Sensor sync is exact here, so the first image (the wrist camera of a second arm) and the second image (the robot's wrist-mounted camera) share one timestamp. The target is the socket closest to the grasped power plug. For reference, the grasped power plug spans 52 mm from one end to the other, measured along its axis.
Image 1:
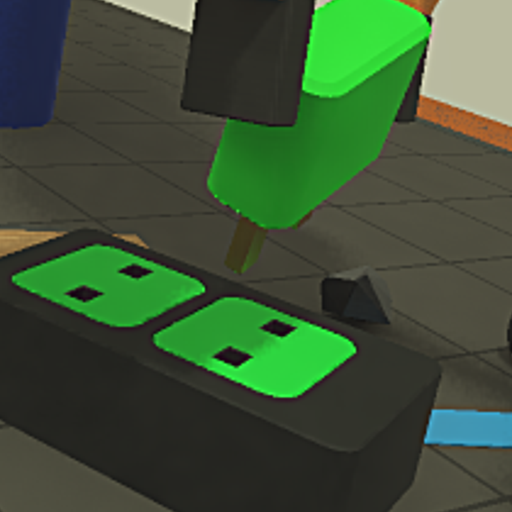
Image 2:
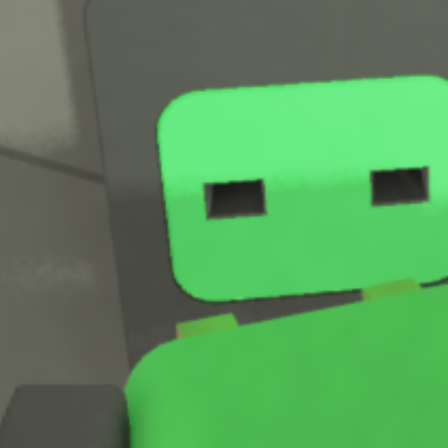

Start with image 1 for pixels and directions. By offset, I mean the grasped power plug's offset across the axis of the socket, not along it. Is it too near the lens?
No

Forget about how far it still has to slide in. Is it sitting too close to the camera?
No

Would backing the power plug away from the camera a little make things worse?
Yes

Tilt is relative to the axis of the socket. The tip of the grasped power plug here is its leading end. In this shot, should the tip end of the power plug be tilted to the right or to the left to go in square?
It should be tilted to the right.

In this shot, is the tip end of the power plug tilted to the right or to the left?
It's tilted to the left.

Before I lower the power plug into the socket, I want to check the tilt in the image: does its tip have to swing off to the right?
Yes

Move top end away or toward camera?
away

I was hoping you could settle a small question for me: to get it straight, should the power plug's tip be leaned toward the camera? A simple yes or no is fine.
Yes

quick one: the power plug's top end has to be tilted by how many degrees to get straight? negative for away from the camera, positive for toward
-20°

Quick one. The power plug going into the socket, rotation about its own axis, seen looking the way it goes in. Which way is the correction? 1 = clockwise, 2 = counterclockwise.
2

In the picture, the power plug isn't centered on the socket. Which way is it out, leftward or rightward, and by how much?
Leftward, 1.9 mm
